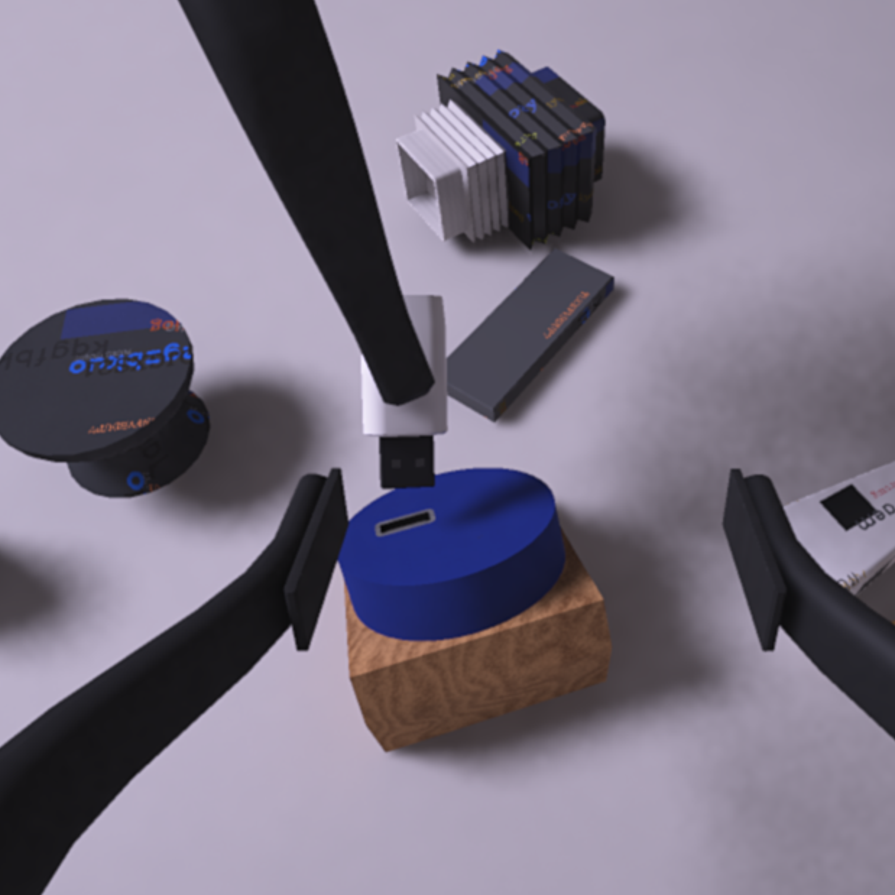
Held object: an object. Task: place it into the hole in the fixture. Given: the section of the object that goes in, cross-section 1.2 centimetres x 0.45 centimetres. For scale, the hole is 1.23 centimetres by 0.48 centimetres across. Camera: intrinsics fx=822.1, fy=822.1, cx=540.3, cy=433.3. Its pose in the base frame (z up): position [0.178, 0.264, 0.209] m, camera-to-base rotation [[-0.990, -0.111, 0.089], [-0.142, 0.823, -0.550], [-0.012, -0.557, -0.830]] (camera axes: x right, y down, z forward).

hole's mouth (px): [405, 522]
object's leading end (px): [407, 487]
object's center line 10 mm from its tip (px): [406, 443]
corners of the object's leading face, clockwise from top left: [379, 487], [432, 484], [435, 487], [381, 489]
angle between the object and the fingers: 34°
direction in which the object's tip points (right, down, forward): [0.01, 1.00, 0.07]
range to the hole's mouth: 20.4 cm
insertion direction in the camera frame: [0.18, 0.90, 0.40]

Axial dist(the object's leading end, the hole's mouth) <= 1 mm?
no
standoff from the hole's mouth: 13.3 mm
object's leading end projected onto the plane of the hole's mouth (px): [421, 536]
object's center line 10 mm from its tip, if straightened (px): [396, 447]

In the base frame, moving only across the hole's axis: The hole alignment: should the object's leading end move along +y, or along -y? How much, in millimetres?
5.5 mm -y

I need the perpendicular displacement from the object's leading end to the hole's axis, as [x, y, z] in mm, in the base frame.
[6.0, -5.5, -5.0]

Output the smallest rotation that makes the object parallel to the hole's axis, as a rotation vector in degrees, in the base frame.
[-20, 3, 8]

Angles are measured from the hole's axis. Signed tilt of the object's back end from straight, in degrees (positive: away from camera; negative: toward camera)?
+17°

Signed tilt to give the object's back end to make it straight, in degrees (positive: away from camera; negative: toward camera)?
-17°

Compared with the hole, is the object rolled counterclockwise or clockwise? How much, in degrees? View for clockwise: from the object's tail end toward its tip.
3° counterclockwise

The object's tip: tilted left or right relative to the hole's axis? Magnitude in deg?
14° left

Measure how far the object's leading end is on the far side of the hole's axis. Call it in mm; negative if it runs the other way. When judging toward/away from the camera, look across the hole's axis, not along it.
-9.1

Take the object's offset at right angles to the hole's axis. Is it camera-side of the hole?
Yes.

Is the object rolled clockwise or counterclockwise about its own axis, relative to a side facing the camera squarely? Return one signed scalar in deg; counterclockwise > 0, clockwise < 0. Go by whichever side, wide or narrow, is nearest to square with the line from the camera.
+7
